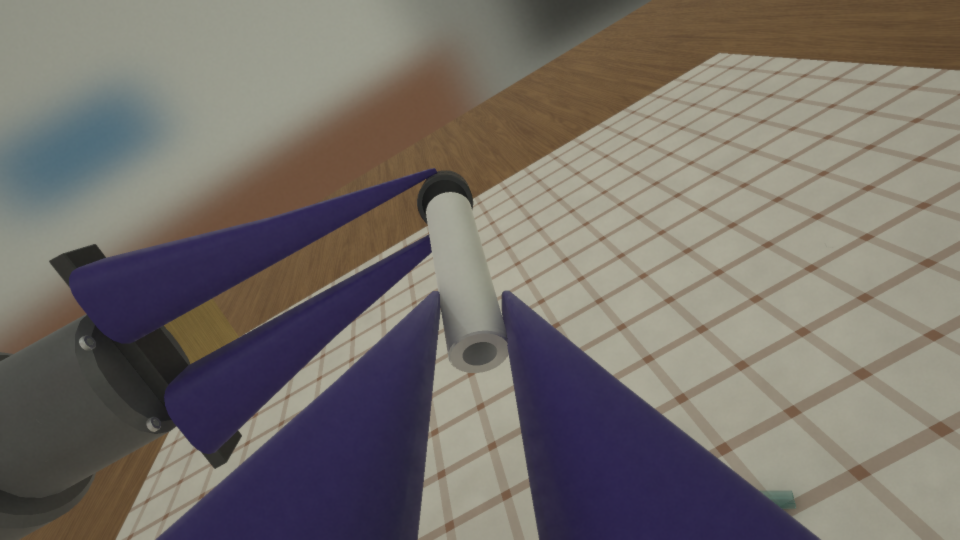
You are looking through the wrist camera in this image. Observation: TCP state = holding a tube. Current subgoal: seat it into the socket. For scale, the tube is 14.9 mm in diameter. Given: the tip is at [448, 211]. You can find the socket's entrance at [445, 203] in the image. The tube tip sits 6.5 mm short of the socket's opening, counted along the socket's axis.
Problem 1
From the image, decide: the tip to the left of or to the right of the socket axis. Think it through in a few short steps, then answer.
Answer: Tip at [448, 211], socket at [445, 203]
Gap along the axis ≈ 6.5 mm
Pushed straight in, it lands at [448, 209]
Its miss has a component of 3.7 px to the right
Scale that way ≈ 2.95 px/mm
Offset = 3.7 / 2.95 = 1.3 mm
=> right

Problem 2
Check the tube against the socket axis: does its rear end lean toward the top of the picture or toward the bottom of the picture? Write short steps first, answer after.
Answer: Tip at [448, 211]
50 mm back along its center line: [472, 321]
If it were straight, that would be at [448, 242]
The difference has a component of 84.8 px toward the bottom of the picture
At about 3.98 px/mm, that's 84.8 / 3.98 = 21.3 mm
Its rear end leans asin(21.3 / 50) = 25° that way, so its tip points toward the top of the picture
=> down

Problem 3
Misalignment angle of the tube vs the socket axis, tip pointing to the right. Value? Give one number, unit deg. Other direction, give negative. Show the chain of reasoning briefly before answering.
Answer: Tip at [448, 211]
50 mm back along its center line: [472, 321]
If it were straight, that would be at [448, 242]
The difference has a component of 24.0 px to the right
At about 4.14 px/mm, that's 24.0 / 4.14 = 5.8 mm
Its rear end leans asin(5.8 / 50) = 7° that way, so its tip points to the left
=> -7

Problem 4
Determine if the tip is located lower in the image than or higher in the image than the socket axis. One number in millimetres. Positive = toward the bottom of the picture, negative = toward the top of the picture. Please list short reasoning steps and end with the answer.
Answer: Tip at [448, 211], socket at [445, 203]
Gap along the axis ≈ 6.5 mm
Pushed straight in, it lands at [448, 209]
Its miss has a component of 6.0 px toward the bottom of the picture
Scale that way ≈ 2.94 px/mm
Offset = 6.0 / 2.94 = 2.0 mm
=> 2.0

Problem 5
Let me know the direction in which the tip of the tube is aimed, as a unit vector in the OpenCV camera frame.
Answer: [-0.16, -0.63, 0.76]
